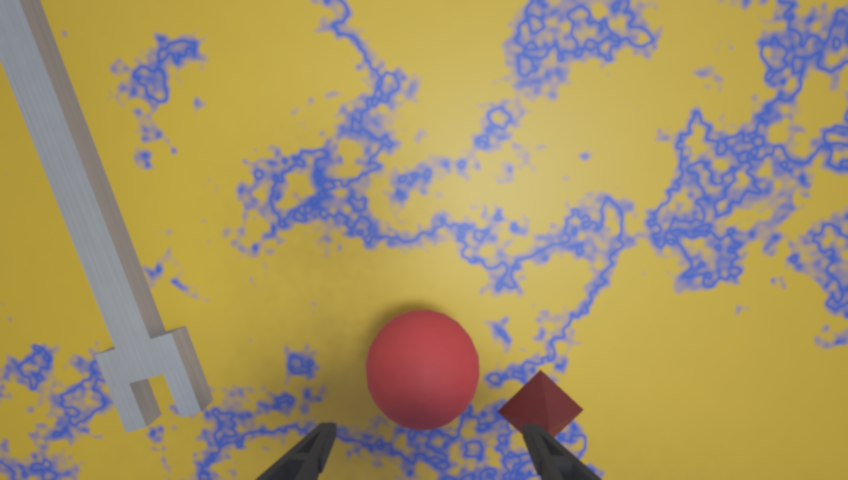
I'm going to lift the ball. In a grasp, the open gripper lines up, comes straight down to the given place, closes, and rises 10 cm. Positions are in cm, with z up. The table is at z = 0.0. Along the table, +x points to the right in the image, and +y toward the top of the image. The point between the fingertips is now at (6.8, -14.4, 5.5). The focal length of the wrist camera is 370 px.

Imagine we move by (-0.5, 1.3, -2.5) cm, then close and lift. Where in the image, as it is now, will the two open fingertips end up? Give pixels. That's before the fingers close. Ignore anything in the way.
(338, 364) and (497, 365)

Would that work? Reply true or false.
true
